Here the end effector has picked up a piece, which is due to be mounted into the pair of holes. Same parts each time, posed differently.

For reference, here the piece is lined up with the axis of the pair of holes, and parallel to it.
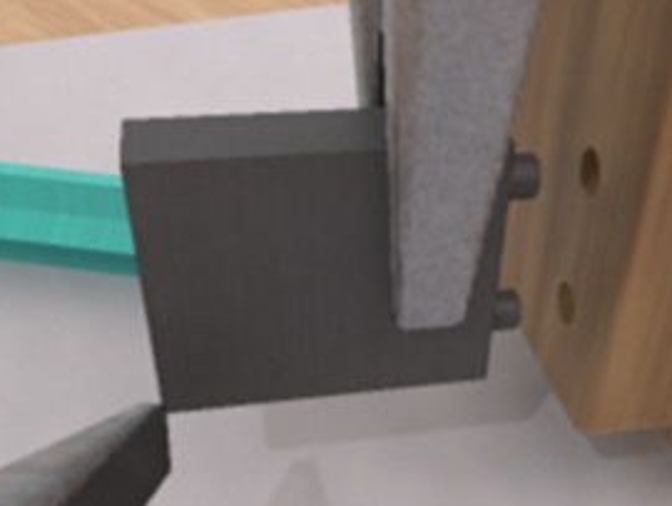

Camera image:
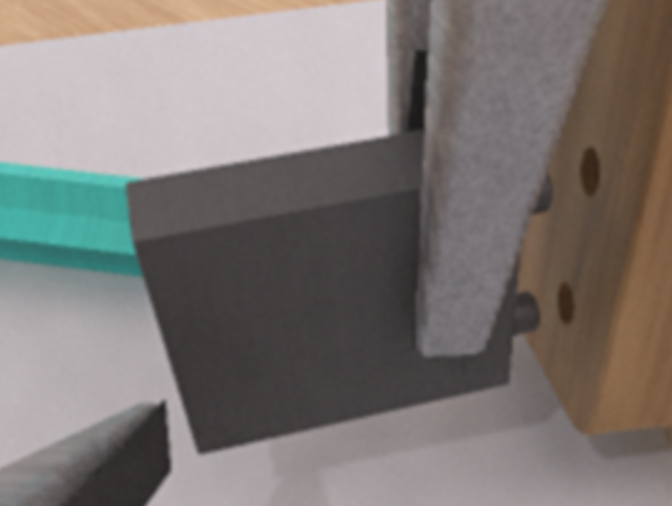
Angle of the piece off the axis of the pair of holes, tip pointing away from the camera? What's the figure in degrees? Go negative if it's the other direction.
0

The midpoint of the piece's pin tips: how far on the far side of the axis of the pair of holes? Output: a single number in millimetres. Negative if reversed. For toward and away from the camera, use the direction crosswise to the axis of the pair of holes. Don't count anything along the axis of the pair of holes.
-1.6
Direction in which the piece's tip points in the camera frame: [0.96, -0.22, 0.17]

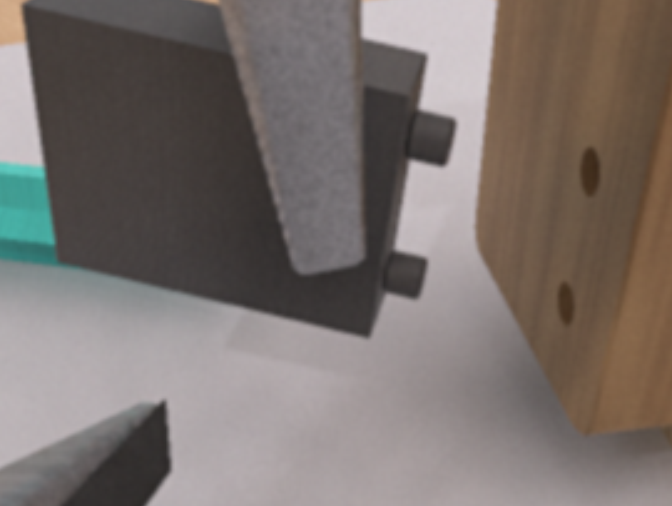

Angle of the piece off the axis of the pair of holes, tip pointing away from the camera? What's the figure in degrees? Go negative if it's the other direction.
-16

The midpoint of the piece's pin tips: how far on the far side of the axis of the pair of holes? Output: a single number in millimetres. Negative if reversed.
-4.3
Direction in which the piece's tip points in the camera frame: [0.97, 0.24, -0.03]

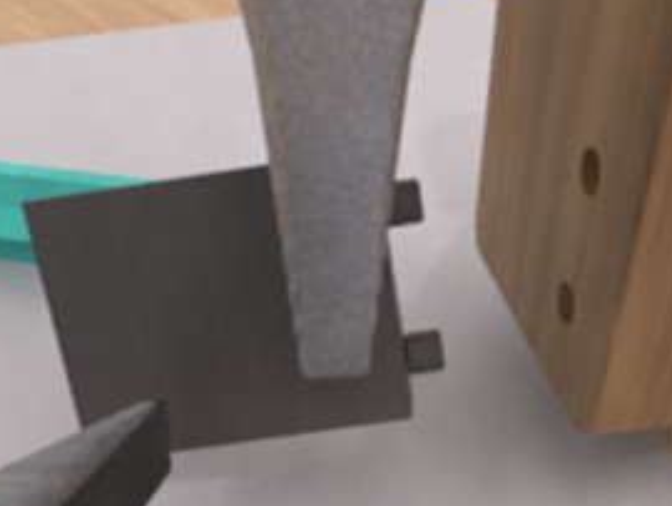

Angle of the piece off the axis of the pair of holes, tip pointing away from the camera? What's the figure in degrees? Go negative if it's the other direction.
-13

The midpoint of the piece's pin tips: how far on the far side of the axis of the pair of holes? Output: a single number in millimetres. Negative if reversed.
+2.4
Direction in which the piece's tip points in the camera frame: [0.99, -0.14, -0.04]

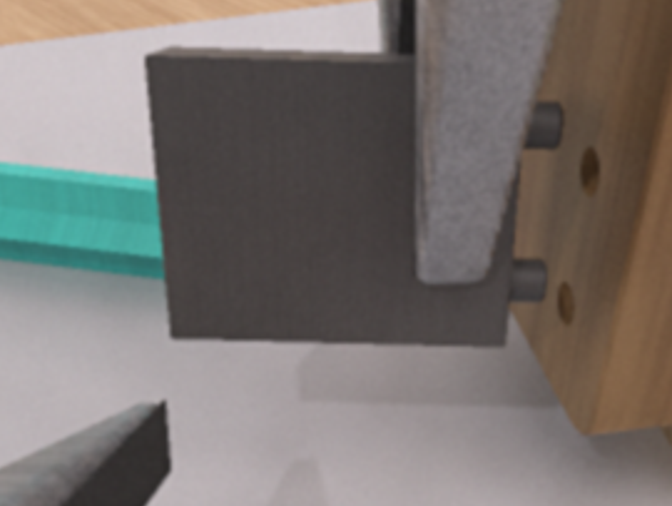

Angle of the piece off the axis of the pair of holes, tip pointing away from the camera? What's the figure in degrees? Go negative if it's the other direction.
-11

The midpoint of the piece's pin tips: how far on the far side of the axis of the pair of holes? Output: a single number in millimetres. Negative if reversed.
-4.3
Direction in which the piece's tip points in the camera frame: [1.00, 0.02, 0.02]

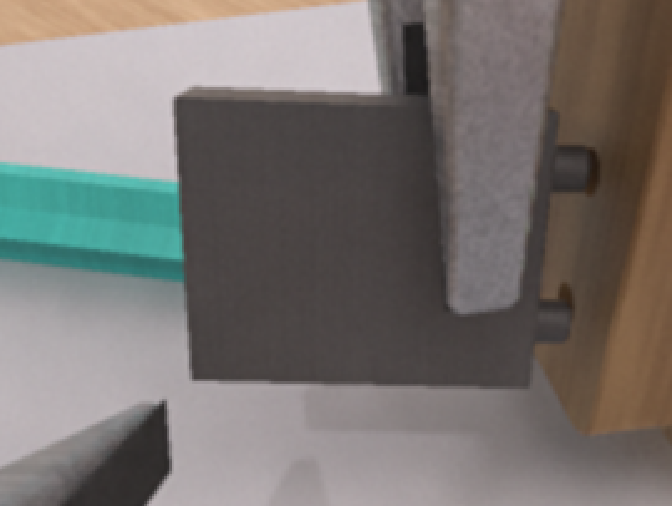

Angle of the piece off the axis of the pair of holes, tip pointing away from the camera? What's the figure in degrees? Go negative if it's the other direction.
-9

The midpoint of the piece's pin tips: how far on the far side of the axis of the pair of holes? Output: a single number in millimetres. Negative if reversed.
-6.2
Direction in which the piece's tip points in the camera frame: [1.00, 0.02, 0.05]

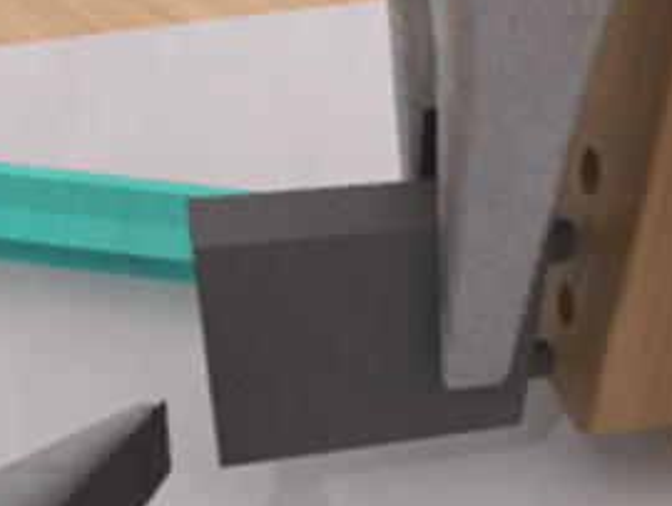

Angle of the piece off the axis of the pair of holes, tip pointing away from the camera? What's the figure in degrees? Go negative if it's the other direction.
+1

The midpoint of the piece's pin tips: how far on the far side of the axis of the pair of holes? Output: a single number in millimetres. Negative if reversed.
+6.7
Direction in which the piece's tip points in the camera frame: [0.97, -0.13, 0.22]

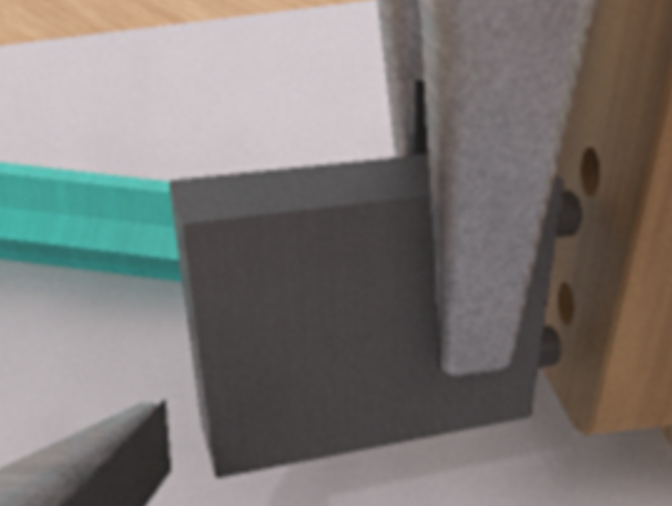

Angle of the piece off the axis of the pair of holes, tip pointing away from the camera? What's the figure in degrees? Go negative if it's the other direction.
+6
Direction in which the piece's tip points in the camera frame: [0.94, -0.17, 0.28]
